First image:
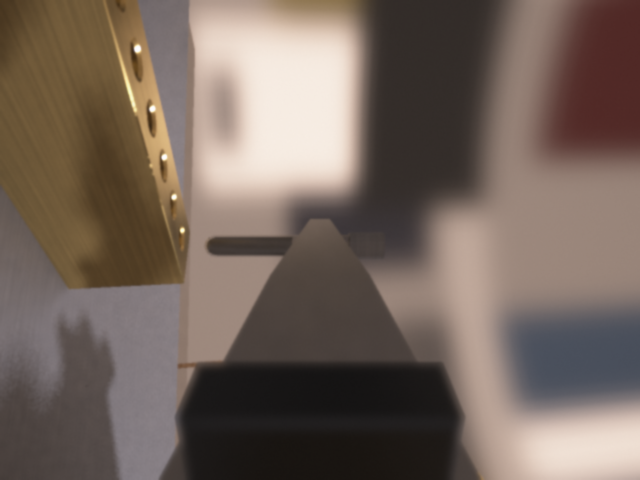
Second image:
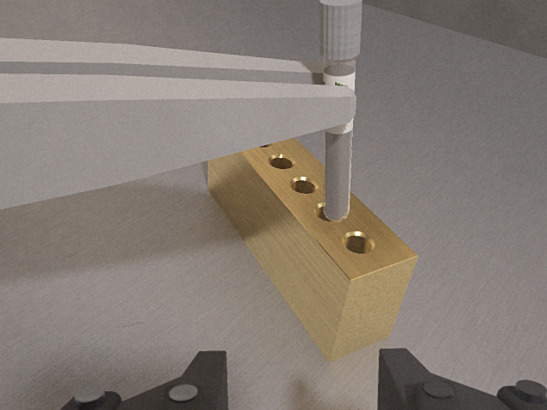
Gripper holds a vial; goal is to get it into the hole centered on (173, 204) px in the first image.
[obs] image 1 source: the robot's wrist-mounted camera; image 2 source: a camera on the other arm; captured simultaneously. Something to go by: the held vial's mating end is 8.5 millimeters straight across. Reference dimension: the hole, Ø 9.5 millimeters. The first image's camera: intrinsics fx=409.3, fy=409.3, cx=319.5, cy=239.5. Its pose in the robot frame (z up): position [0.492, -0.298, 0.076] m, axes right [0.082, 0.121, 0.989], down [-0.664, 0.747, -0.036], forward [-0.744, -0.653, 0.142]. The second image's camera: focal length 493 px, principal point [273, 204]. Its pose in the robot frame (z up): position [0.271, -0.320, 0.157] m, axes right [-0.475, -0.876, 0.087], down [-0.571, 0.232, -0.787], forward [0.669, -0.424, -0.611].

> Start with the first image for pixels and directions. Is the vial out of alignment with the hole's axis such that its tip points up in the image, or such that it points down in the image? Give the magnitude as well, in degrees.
up, 2°
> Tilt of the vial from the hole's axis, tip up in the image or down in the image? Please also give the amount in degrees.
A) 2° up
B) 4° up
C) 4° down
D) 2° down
A
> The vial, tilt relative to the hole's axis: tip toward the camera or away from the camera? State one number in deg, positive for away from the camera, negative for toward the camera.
8
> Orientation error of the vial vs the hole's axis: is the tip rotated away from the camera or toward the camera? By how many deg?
away, 8°
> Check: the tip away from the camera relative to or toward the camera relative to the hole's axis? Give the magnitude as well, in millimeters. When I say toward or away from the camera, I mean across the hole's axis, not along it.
away, 4.2 mm
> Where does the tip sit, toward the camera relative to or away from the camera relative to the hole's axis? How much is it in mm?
away, 4.2 mm
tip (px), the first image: [205, 246]
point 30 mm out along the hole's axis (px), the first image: [254, 202]
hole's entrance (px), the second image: [329, 211]
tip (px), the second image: [336, 218]
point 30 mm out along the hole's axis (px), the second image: [343, 142]
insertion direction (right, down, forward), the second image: [-0.09, 0.79, 0.61]
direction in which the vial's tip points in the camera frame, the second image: [0.06, 0.80, 0.60]
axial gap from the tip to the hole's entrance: 10.3 mm
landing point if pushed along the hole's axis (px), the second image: [331, 241]
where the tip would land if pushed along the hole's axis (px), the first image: [177, 247]
